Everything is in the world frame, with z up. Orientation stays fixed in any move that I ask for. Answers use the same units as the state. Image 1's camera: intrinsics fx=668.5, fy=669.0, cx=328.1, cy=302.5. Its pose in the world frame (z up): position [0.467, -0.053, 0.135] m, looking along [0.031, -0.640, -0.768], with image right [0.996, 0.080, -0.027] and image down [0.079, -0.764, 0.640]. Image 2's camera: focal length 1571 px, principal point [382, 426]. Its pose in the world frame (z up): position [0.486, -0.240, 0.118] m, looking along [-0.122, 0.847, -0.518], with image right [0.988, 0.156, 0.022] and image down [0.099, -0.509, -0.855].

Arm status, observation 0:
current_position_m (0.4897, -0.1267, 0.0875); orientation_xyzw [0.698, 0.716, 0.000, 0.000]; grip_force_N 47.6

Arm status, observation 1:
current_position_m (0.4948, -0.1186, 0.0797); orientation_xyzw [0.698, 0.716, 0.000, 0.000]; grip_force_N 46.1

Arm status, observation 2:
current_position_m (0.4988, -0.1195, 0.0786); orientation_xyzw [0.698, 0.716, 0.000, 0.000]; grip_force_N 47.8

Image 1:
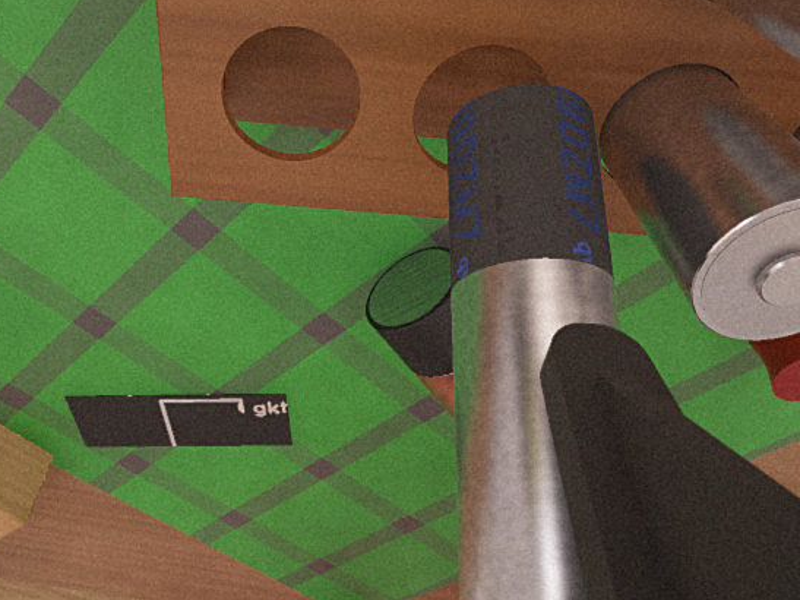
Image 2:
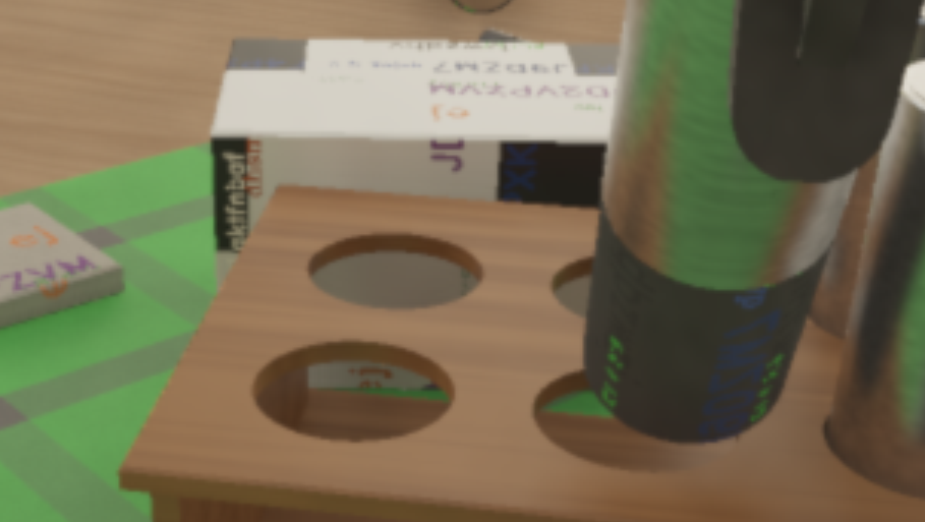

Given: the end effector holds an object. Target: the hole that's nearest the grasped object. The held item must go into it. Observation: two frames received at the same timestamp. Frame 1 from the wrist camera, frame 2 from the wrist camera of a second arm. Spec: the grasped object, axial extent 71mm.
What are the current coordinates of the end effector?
(0.4988, -0.1195, 0.0786)

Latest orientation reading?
[0.698, 0.716, 0.000, 0.000]

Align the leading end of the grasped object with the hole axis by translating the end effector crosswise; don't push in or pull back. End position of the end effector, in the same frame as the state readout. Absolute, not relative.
(0.4946, -0.1206, 0.0786)

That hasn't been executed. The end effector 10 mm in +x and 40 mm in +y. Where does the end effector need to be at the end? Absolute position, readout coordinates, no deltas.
(0.5088, -0.0795, 0.0786)
